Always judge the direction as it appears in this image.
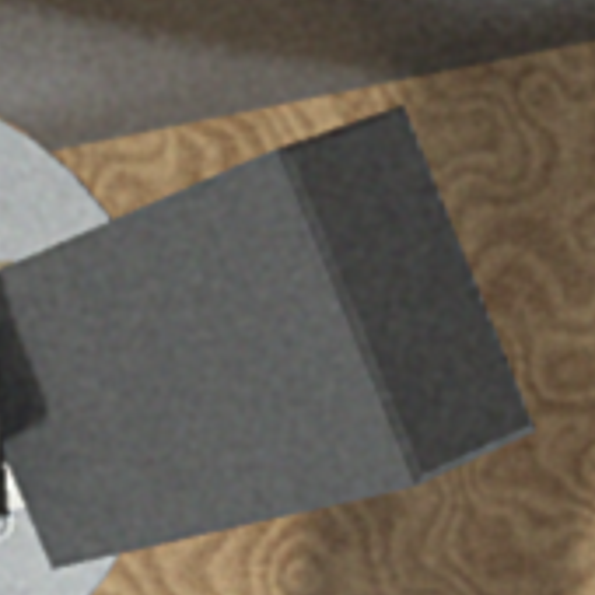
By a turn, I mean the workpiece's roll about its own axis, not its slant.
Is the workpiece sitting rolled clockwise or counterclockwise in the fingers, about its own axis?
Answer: counterclockwise
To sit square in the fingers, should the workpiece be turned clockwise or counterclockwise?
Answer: clockwise
